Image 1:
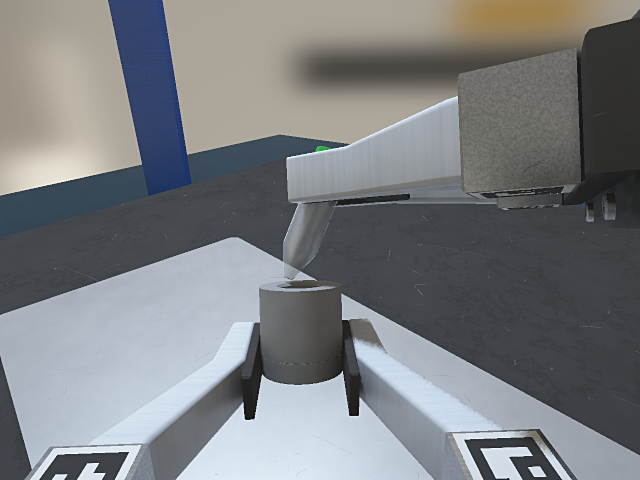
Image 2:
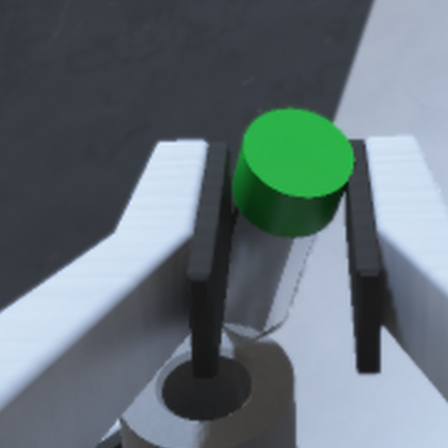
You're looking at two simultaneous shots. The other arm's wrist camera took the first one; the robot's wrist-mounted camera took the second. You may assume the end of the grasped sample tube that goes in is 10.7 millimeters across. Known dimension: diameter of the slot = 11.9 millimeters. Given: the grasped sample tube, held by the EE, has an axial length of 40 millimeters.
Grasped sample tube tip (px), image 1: (288, 278)
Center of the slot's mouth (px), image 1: (300, 285)
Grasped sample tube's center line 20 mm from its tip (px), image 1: (312, 216)
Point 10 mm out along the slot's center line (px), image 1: (299, 249)
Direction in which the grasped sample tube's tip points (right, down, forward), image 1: [-0.37, 0.93, -0.03]
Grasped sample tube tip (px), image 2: (238, 338)
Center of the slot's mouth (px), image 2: (206, 382)
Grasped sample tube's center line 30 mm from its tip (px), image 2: (282, 204)
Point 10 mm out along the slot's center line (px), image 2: (202, 320)
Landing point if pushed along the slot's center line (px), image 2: (239, 346)
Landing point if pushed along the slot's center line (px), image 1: (288, 282)
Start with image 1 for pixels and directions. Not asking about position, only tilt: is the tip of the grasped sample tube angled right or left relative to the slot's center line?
Left
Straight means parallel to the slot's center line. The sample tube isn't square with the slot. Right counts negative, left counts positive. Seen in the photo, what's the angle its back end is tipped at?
-23°
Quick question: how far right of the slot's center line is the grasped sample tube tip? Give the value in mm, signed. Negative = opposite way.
-3.5
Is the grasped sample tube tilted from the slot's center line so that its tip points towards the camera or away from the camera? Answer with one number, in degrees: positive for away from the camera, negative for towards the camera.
-1
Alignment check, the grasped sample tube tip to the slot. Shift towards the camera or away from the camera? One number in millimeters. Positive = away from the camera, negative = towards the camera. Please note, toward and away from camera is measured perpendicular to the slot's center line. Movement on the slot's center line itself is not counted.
-6.9
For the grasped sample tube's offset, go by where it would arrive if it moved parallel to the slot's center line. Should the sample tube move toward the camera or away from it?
toward
